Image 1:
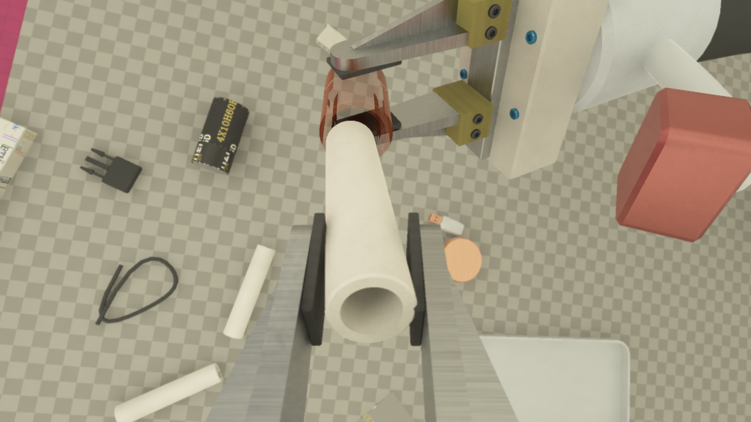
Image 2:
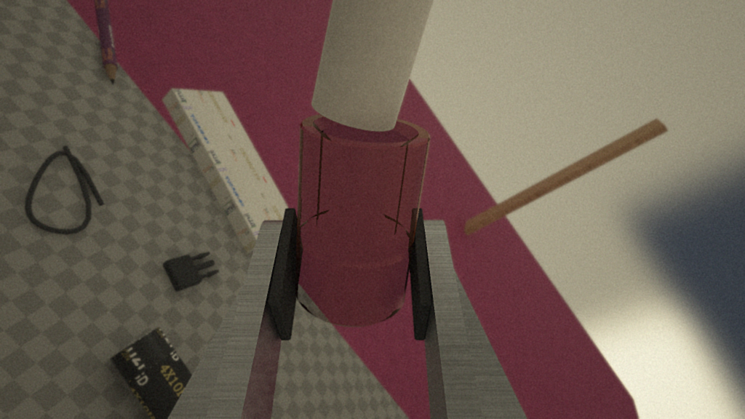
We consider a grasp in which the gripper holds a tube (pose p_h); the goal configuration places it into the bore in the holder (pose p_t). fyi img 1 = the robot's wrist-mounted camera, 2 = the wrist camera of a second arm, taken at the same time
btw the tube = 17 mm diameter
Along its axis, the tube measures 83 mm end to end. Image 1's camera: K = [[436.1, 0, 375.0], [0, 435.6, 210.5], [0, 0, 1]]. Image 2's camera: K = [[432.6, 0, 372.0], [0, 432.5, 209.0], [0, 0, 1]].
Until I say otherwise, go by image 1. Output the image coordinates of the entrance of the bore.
[356, 134]
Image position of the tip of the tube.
[350, 144]
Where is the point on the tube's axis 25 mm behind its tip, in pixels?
[354, 175]
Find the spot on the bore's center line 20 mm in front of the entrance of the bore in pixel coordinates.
[356, 167]
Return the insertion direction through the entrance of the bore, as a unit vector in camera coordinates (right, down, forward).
[-0.03, -0.64, 0.77]
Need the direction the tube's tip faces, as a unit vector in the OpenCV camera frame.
[-0.10, -0.50, 0.86]
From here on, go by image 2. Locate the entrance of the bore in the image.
[366, 127]
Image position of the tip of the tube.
[353, 113]
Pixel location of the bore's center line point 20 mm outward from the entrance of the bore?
[376, 15]
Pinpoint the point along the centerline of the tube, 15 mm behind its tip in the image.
[374, 35]
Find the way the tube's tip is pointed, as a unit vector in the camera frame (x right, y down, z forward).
[-0.26, 0.84, 0.47]
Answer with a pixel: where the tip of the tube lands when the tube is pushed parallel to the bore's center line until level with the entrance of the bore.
[353, 123]
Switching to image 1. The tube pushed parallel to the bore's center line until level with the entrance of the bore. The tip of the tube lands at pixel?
[350, 141]
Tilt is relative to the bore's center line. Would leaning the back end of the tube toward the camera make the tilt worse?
Yes
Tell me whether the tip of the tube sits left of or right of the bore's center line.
left
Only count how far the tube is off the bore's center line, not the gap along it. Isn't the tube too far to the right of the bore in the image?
No
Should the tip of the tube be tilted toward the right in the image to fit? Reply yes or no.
yes
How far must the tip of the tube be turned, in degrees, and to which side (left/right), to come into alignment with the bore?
3 degrees, right
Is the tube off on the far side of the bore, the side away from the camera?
Yes
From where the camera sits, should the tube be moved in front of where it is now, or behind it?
in front
